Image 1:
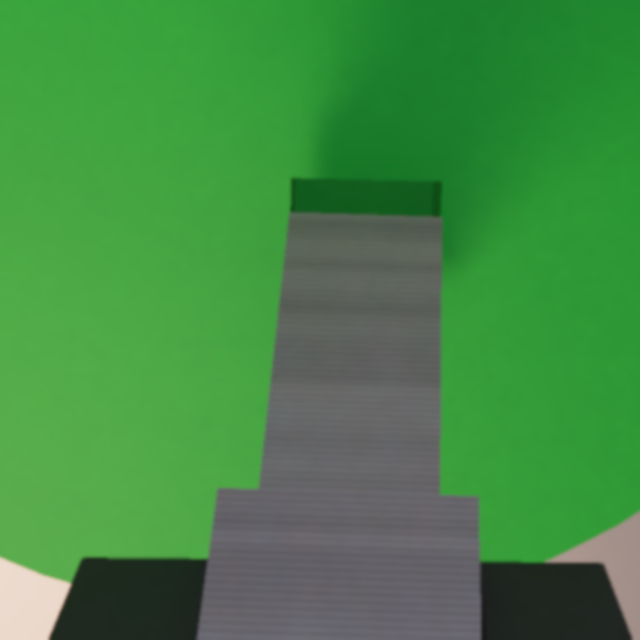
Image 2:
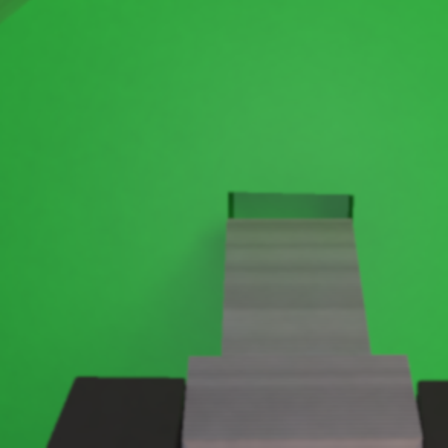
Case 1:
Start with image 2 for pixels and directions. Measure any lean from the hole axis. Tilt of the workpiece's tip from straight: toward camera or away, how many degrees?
Away, 9.2°
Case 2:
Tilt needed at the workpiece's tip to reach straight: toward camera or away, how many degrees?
Toward, 9.2°
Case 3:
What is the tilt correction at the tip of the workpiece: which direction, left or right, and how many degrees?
Right, 1.7°
